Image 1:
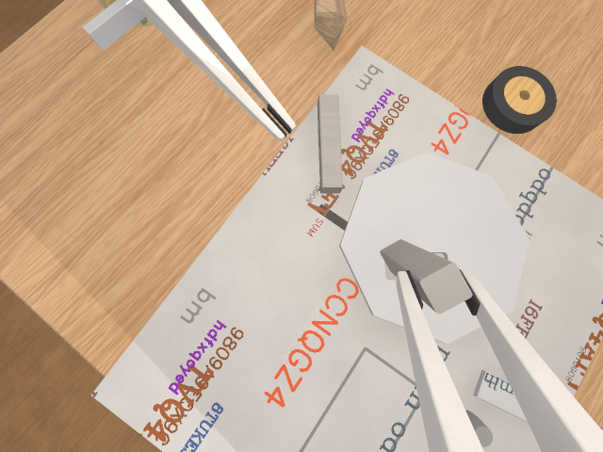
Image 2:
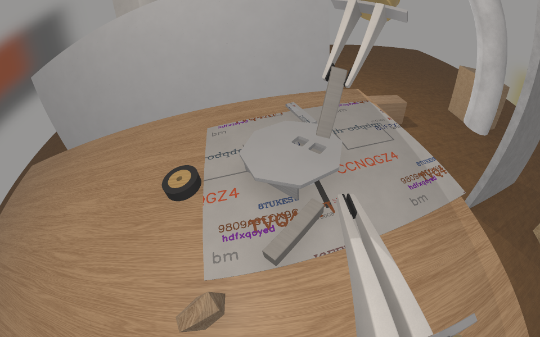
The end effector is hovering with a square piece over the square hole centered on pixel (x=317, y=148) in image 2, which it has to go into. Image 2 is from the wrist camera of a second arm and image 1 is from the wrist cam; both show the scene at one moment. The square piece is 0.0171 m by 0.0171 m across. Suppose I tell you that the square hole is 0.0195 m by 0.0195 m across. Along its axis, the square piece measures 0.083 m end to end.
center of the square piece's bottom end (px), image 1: [396, 256]
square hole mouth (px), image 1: [397, 266]
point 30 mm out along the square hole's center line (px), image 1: [412, 262]
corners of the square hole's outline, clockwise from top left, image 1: [383, 253], [409, 253], [412, 279], [385, 280]
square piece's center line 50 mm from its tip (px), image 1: [421, 272]
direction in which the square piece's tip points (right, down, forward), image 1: [0.02, -0.08, 1.00]
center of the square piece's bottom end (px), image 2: [322, 134]
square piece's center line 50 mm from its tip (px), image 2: [332, 95]
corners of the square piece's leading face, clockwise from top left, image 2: [316, 130], [329, 133], [329, 138], [316, 135]
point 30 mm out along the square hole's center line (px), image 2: [318, 129]
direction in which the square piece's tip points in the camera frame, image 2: [-0.14, 0.83, 0.55]
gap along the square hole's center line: 28.2 mm
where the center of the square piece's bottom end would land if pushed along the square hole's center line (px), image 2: [321, 152]
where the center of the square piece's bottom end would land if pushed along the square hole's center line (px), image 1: [384, 260]

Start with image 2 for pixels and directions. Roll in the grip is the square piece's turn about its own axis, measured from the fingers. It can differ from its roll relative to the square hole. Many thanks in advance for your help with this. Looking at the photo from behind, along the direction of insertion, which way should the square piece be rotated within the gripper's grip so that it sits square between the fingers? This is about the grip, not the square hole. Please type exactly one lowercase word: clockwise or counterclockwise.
clockwise

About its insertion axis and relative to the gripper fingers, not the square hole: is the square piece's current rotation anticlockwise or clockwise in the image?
anticlockwise

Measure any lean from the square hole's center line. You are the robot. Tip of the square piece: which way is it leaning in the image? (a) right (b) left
b

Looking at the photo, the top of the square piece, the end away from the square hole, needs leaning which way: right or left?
left

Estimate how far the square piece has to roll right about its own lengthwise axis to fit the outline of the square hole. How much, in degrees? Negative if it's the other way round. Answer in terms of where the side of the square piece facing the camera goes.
-28.4

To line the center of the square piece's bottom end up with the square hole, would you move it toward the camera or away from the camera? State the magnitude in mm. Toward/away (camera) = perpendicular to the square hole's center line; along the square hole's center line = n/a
away, 8.9 mm

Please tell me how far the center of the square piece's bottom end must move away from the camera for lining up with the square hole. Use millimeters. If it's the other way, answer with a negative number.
8.9

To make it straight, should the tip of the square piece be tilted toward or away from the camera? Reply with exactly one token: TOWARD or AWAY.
AWAY

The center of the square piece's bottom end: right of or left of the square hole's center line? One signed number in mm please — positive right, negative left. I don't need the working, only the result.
6.1

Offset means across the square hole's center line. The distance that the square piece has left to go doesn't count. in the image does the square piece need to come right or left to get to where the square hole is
left

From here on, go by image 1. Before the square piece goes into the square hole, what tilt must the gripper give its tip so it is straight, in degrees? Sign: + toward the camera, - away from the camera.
+8.8°

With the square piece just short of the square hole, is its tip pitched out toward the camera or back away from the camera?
Back away from the camera
